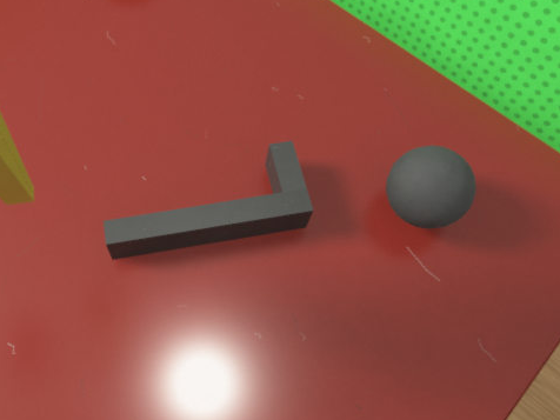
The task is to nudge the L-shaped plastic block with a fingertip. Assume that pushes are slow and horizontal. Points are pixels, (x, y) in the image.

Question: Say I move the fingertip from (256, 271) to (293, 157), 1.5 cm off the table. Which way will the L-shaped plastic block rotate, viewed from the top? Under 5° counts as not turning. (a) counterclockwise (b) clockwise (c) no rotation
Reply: a
